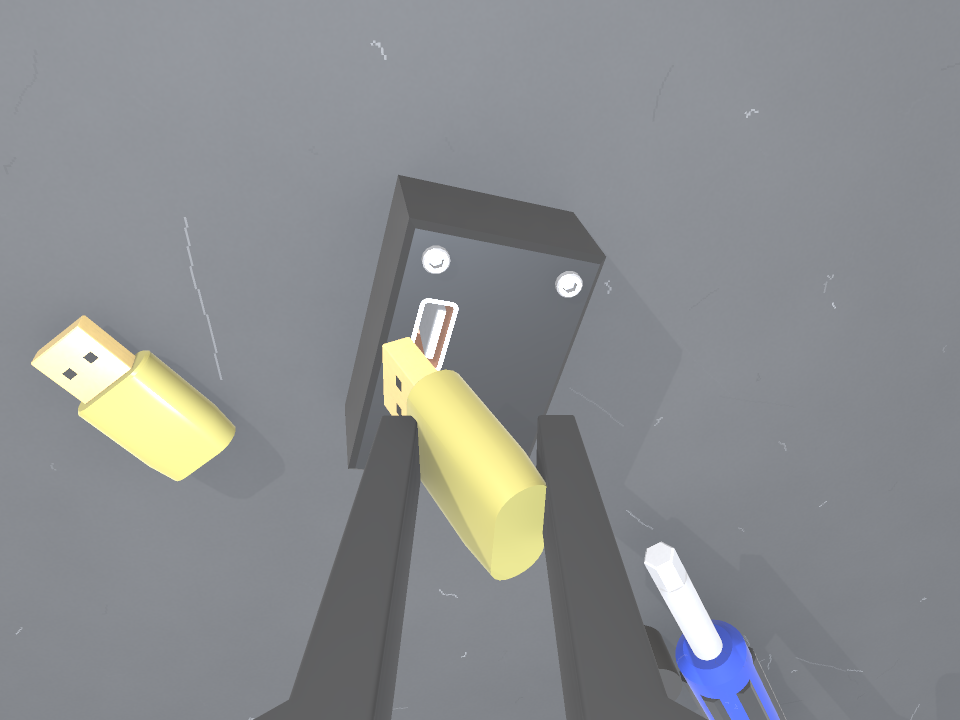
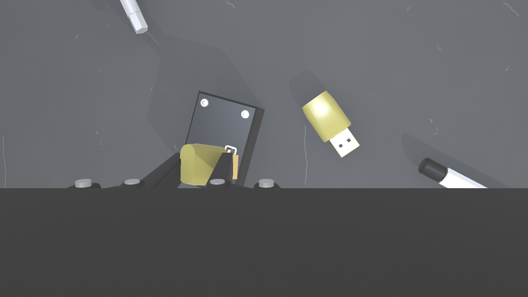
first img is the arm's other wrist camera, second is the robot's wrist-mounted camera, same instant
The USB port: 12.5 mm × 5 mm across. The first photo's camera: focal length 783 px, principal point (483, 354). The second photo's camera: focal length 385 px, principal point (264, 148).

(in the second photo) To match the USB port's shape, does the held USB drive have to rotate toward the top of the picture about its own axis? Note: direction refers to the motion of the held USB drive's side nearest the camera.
no
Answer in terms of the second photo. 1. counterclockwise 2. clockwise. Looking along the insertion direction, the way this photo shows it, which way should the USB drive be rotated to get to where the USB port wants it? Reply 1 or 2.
2
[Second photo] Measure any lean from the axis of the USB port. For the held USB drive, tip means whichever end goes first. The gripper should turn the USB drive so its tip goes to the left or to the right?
So the tip goes to the left.
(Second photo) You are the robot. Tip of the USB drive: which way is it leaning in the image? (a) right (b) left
a
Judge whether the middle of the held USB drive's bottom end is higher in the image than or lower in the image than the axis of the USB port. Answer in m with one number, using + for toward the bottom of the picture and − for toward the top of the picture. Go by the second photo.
0.0029
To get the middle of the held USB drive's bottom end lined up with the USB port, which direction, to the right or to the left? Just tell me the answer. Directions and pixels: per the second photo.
left
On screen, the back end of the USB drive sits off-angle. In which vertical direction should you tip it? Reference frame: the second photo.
Down
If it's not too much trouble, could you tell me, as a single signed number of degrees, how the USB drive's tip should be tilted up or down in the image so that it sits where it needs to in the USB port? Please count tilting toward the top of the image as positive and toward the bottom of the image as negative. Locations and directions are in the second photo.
+7°
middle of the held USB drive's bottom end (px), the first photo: (396, 370)
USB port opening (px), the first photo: (431, 336)
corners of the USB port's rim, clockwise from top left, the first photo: (425, 301), (454, 306), (436, 369), (408, 365)
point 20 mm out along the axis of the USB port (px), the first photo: (447, 403)
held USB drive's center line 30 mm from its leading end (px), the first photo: (498, 504)
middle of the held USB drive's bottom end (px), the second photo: (234, 166)
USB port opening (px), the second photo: (228, 159)
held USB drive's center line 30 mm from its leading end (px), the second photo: (195, 164)
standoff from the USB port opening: 0.0142 m
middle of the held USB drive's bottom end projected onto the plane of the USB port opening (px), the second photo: (240, 164)
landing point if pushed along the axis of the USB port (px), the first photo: (388, 325)
